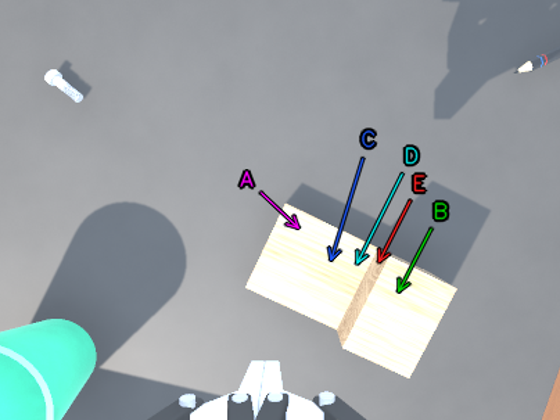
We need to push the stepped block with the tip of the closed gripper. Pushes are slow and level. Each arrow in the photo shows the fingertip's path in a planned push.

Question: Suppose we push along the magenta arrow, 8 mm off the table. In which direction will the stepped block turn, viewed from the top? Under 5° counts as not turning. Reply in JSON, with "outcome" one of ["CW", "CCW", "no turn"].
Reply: {"outcome": "no turn"}
